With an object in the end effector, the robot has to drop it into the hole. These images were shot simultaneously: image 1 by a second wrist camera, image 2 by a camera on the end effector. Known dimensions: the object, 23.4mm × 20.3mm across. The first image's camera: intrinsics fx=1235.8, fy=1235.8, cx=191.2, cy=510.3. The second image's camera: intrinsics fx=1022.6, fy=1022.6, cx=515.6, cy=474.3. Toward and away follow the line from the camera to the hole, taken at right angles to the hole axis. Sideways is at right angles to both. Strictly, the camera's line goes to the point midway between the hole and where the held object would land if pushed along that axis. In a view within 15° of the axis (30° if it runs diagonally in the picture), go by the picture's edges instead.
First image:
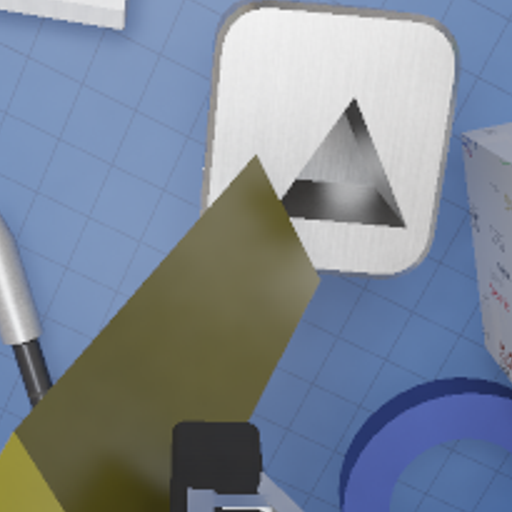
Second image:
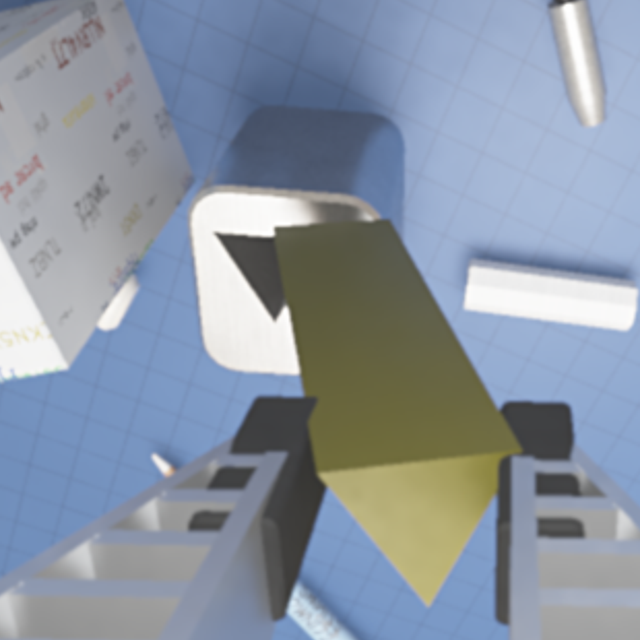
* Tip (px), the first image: [253, 234]
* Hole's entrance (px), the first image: [343, 181]
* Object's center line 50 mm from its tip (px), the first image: [174, 345]
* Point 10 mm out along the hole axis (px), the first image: [349, 189]
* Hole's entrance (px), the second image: [271, 266]
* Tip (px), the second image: [334, 255]
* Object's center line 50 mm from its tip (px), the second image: [365, 343]
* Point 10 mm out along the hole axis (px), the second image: [262, 286]
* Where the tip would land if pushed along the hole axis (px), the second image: [341, 234]
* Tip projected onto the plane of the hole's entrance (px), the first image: [252, 223]
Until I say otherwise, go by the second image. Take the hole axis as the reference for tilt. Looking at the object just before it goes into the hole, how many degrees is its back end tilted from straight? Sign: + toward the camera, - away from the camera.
+12°
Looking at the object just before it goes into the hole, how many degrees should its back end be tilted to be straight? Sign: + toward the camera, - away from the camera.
-12°
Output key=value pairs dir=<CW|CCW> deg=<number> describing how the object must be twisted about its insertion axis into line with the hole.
dir=CW deg=4
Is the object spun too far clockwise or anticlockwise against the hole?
anticlockwise
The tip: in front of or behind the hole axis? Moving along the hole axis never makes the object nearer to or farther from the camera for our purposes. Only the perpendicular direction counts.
In front
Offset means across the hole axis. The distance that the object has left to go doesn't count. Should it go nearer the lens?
No
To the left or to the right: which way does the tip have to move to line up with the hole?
Left
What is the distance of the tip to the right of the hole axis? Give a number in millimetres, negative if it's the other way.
11.1
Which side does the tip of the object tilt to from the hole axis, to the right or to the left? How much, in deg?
Left, 9°
